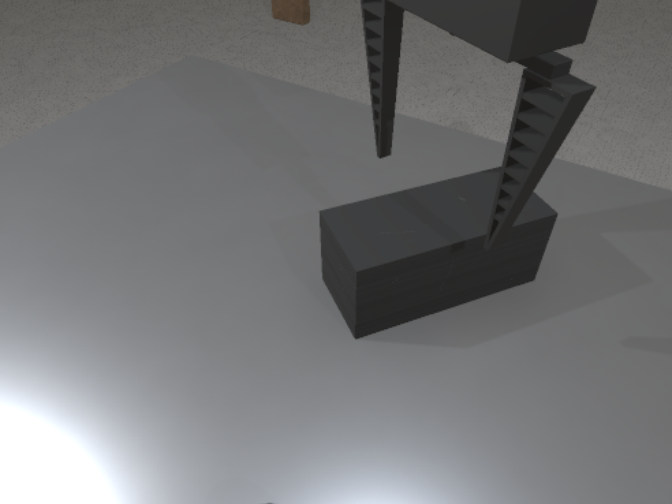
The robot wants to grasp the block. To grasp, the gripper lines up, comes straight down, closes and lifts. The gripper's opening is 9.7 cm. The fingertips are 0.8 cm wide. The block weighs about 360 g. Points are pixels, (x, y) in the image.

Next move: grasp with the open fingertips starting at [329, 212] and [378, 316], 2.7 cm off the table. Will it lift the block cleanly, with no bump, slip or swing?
Yes.
